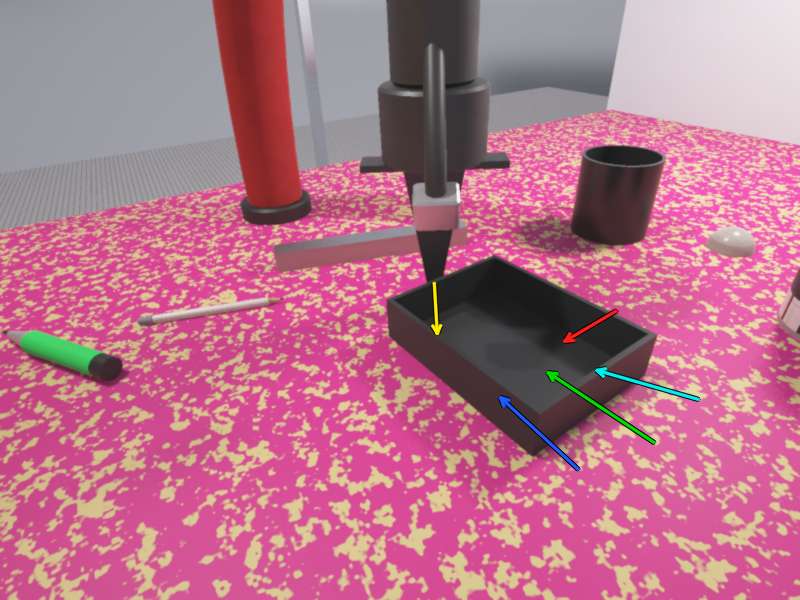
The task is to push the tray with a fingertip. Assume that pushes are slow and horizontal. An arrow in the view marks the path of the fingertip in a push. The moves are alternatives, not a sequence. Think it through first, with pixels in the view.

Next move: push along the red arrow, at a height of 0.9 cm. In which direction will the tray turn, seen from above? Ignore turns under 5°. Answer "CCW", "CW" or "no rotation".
Center of mass: [509, 342]
Path: [616, 311] to [564, 341]
Looking along the push, its line passes 2.3 cm left of the center of mass.
Pushing on the left turns it clockwise.
Answer: CW

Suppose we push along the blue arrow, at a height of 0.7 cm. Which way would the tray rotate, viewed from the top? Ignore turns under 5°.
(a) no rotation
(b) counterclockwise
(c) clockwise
Center of mass: [509, 342]
Path: [578, 469] to [500, 397]
Looking along the push, its line passes 4.0 cm left of the center of mass.
Pushing on the left turns it clockwise.
Answer: c
